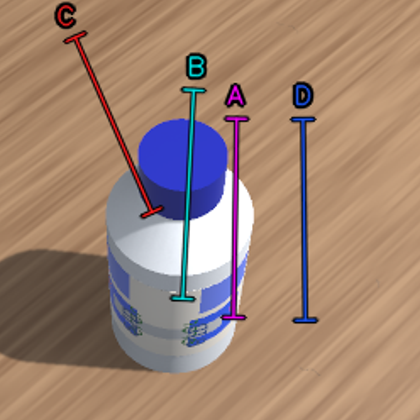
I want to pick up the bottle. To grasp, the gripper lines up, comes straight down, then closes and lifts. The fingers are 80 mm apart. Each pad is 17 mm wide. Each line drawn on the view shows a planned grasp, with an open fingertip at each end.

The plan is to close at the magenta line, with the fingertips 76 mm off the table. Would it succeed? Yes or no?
No
